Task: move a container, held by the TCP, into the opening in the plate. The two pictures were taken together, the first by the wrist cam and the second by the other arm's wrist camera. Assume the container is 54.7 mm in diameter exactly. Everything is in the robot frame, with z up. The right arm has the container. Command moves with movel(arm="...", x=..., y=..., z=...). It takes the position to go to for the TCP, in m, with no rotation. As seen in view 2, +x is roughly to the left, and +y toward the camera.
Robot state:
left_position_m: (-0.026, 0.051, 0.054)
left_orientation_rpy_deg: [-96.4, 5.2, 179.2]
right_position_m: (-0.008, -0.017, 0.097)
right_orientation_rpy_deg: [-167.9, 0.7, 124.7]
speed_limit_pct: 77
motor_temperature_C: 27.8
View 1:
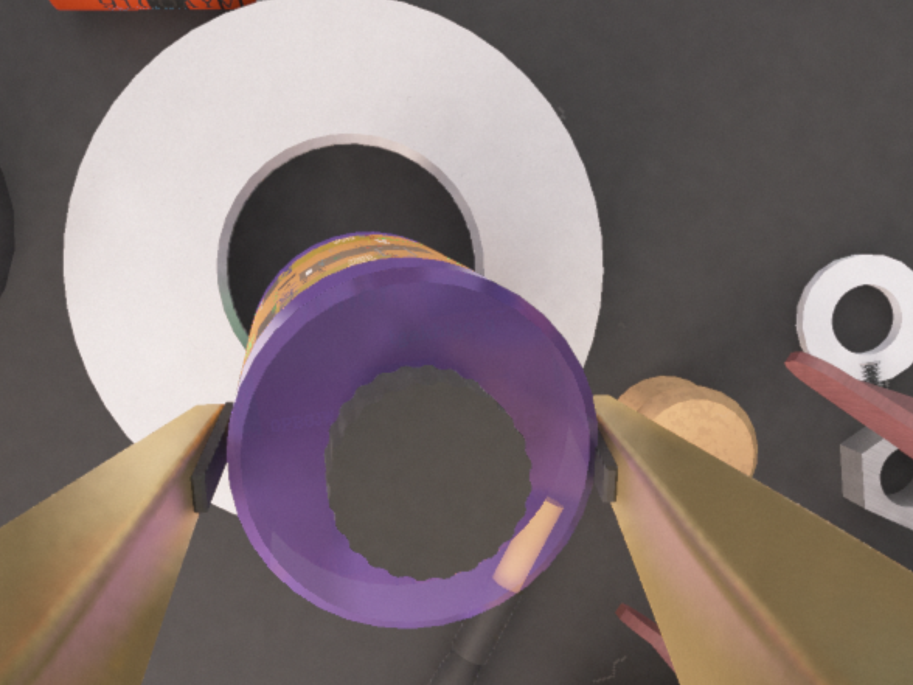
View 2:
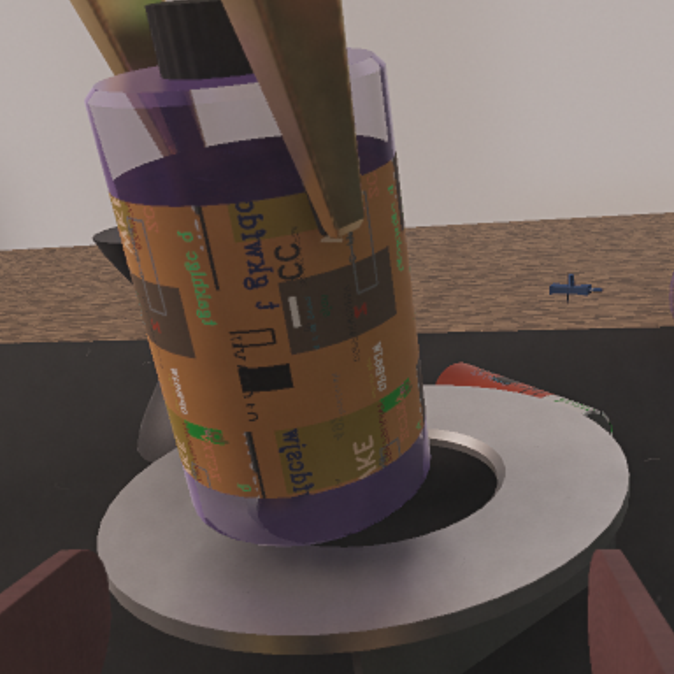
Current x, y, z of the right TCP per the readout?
(-0.008, -0.017, 0.097)
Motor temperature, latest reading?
27.8 C
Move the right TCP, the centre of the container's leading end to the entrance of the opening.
movel(arm="right", x=-0.021, y=-0.031, z=0.088)
